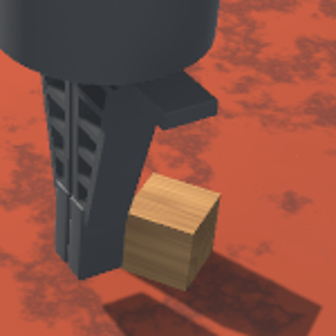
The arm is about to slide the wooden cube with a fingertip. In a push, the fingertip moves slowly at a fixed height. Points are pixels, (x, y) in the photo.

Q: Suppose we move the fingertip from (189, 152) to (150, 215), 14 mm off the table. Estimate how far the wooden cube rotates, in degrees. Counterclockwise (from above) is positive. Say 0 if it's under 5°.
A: 41
